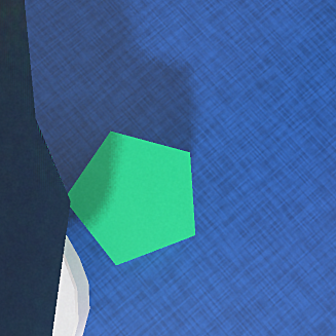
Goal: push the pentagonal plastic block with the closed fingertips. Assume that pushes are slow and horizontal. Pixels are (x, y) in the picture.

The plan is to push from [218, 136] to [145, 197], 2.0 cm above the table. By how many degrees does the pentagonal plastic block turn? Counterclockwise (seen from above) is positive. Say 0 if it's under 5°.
0
